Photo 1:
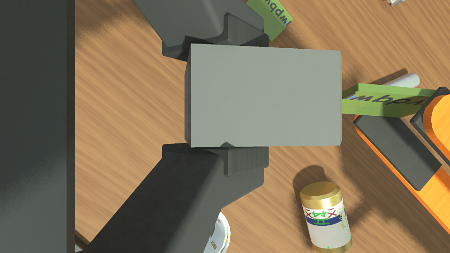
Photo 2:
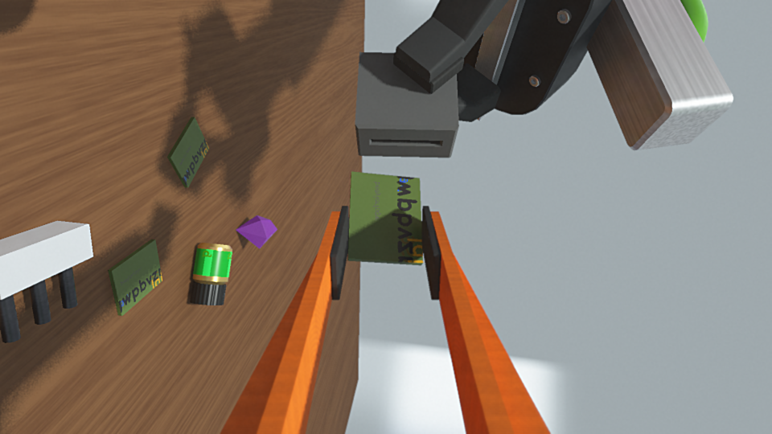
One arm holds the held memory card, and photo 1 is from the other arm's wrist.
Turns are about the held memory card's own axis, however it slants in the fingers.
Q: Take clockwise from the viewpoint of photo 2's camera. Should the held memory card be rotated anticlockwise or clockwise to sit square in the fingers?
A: Anticlockwise
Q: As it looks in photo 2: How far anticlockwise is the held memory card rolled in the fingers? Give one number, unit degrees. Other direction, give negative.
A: -10.1
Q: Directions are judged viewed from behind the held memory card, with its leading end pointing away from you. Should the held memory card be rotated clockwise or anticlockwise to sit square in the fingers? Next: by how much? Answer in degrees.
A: Anticlockwise, 10.1°
